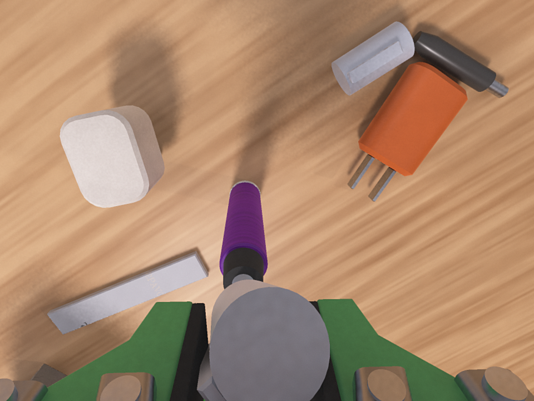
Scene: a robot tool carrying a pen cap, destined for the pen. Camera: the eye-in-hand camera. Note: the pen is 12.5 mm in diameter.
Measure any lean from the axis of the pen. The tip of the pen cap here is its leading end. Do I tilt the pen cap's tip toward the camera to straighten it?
Yes.

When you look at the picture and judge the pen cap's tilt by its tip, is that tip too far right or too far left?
The tip is too far left.

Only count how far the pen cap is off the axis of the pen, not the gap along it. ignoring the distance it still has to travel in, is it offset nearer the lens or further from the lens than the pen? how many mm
nearer the lens, 5 mm

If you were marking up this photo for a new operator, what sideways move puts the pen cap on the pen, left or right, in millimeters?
Left, 1 mm

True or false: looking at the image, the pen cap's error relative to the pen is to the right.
True

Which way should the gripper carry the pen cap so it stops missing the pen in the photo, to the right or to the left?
It should carry it to the left.
